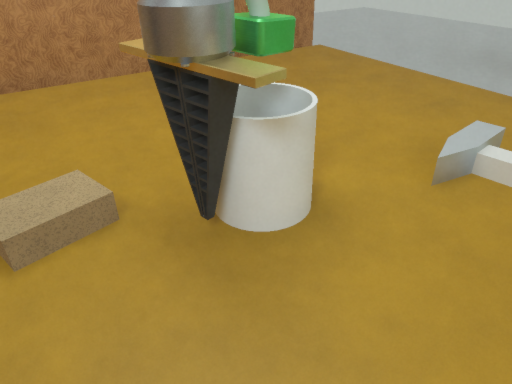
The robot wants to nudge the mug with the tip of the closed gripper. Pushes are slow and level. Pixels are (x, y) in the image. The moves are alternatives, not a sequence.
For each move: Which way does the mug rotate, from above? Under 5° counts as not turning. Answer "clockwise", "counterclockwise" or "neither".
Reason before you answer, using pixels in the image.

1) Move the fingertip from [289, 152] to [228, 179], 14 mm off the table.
Center of mass: [258, 159]
Looking along the push, its line passes 26 mm right of the center of mass.
Pushing on the right turns it counterclockwise.
Answer: counterclockwise

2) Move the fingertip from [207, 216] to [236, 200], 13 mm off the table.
Center of mass: [258, 159]
Looking along the push, its line passes 2 mm right of the center of mass.
That leaves almost no lever to turn it.
Answer: neither

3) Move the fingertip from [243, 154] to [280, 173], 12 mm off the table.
Center of mass: [258, 159]
Looking along the push, its line passes 31 mm left of the center of mass.
Pushing on the left turns it clockwise.
Answer: clockwise
